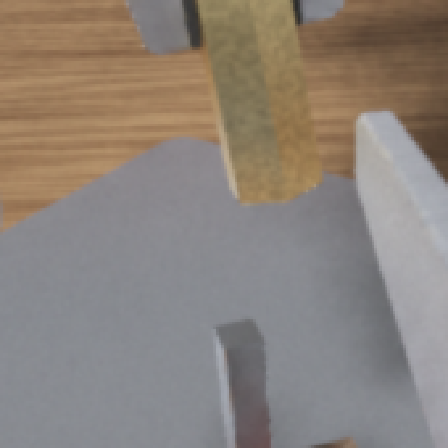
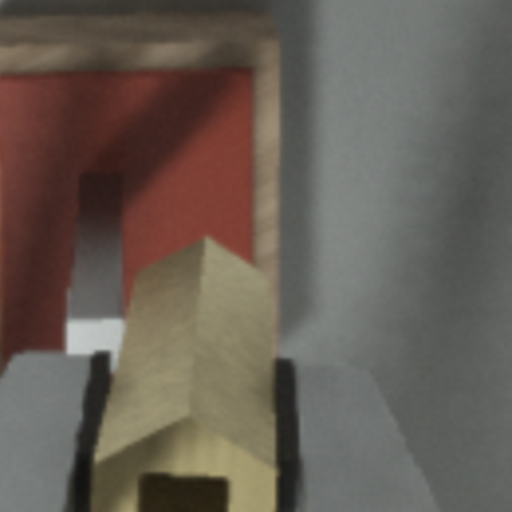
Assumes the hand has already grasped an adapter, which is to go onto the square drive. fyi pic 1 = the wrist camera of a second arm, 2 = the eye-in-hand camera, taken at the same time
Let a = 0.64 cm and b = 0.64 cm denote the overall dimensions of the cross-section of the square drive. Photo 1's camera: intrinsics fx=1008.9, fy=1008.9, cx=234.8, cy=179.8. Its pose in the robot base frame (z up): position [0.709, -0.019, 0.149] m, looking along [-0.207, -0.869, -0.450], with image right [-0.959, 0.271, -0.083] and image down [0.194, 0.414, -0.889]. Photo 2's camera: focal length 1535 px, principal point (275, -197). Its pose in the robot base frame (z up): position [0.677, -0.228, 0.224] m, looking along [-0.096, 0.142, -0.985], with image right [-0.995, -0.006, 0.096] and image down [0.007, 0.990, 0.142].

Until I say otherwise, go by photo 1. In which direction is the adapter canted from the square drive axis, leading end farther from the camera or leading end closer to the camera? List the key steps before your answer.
If it were straight, the adapter would be seen about 63° from end-on
It's seen about 69° from end-on
Its rear end leans 69 - 63 = 6° farther from the camera, so its leading end points closer to the camera
Final answer: Closer

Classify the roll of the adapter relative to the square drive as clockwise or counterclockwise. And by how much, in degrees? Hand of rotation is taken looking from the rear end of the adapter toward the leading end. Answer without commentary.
Clockwise, 3 deg

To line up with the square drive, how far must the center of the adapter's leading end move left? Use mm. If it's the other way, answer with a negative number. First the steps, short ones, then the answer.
Leading end at (276, 186), square drive at (238, 333)
Gap along the axis ≈ 16.9 mm
Pushed straight on, it lands at (282, 277)
Its miss has a component of 49.1 px right
Scale that way ≈ 6.34 px/mm
Offset = 49.1 / 6.34 = 7.7 mm
Final answer: 7.7

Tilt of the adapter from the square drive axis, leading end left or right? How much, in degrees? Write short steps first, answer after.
Leading end at (276, 186)
20 mm back along its center line: (252, 64)
If it were straight, that would be at (267, 66)
The difference has a component of 14.6 px left
At about 6.73 px/mm, that's 14.6 / 6.73 = 2.2 mm
Its rear end leans asin(2.2 / 20) = 6° that way, so its leading end points right
Final answer: Right, 6 deg

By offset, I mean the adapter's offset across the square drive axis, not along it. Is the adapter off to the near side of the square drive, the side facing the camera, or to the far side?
far

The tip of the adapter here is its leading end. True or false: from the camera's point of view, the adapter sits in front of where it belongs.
False
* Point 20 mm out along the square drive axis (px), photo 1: (226, 218)
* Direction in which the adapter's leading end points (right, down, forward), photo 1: [0.19, 0.92, 0.35]
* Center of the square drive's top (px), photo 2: (95, 346)
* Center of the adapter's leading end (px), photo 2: (201, 311)
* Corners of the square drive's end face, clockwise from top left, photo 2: (66, 321), (123, 319), (124, 372), (67, 374)
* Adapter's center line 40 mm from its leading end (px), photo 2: (184, 496)
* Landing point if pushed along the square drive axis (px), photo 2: (194, 240)

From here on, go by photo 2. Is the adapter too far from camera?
No

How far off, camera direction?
12.0 mm too close to the camera.

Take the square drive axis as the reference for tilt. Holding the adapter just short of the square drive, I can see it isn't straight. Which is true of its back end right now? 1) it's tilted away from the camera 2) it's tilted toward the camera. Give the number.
2

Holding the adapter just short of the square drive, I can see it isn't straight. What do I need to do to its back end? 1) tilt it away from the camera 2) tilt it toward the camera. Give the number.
1
